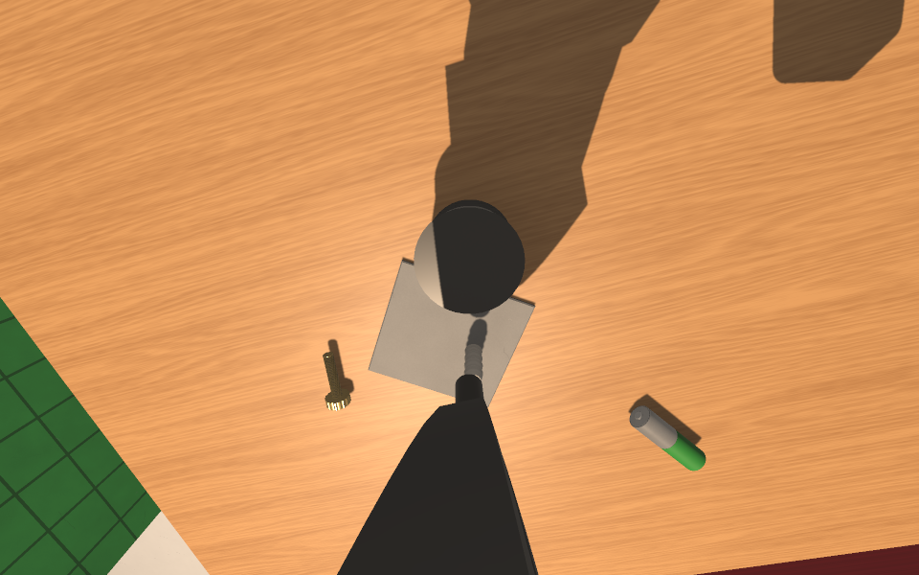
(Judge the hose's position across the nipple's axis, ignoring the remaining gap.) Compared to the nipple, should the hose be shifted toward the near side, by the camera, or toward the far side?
Toward the far side, 4.8 mm.
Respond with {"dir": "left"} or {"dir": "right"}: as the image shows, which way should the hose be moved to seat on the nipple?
{"dir": "right"}
